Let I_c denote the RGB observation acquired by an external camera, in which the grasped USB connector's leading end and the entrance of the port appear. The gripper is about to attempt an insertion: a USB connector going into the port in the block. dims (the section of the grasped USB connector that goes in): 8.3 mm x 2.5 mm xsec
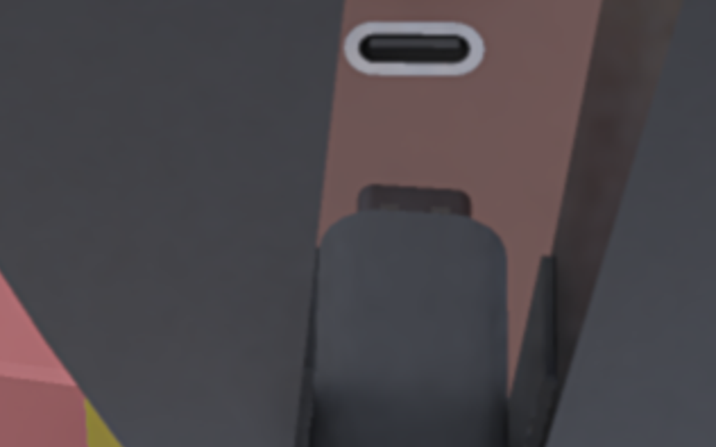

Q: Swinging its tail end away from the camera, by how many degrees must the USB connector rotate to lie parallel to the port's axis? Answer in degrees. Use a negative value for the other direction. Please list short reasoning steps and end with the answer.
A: Tip at (414, 199)
20 mm back along its center line: (409, 361)
If it were straight, that would be at (409, 369)
The difference has a component of 8.0 px toward the camera
At about 11.7 px/mm, that's 8.0 / 11.7 = 0.7 mm
Its tail end leans asin(0.7 / 20) = 2° that way, so its tip points away from the camera
So: 2
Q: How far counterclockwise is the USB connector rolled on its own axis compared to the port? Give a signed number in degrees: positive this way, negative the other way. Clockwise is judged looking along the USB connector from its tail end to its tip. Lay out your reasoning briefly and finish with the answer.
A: Across its tip, its midline runs from (358, 195) to (471, 202)
Matched to the port, that would run from (358, 198) to (471, 199)
So it's rolled about 4° clockwise
So: -4
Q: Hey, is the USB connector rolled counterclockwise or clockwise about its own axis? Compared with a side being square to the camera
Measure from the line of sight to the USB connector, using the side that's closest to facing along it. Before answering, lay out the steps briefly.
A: Across its tip, its midline runs from (358, 195) to (471, 202)
Square to the camera, that would run from (358, 197) to (471, 200)
So it's rolled about 2° clockwise
So: clockwise
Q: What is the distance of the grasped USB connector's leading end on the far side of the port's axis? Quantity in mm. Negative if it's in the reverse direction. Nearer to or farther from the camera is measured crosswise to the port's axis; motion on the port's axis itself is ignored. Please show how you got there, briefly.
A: Tip at (414, 199), port at (414, 48)
Gap along the axis ≈ 14.8 mm
Pushed straight in, it lands at (418, 87)
Its miss has a component of 38.4 px away from the camera
Scale that way ≈ 11.06 px/mm
Offset = 38.4 / 11.06 = 3.5 mm
So: 3.5
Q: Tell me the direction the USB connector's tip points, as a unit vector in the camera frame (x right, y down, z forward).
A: [-0.05, -0.51, 0.86]
